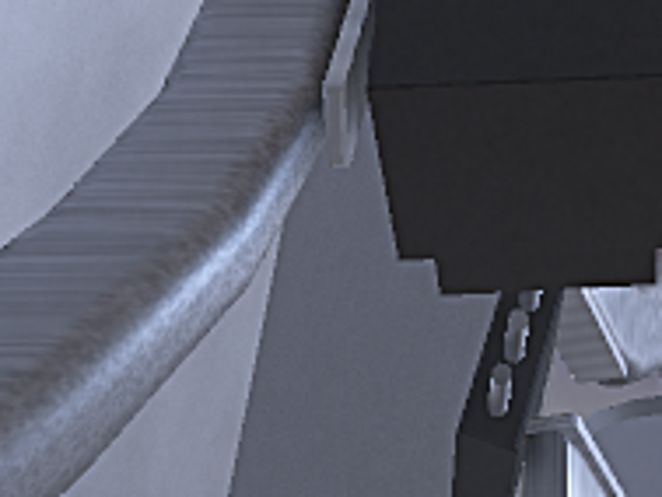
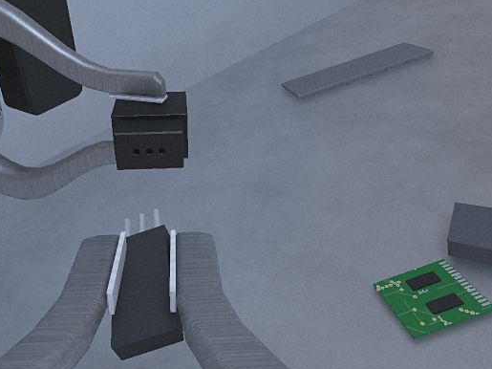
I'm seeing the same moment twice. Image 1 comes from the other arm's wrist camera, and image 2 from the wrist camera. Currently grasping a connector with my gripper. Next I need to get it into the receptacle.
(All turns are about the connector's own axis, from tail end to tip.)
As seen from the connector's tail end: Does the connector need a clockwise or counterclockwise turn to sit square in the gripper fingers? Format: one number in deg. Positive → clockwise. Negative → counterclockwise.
17

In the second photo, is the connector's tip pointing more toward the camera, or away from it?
Away
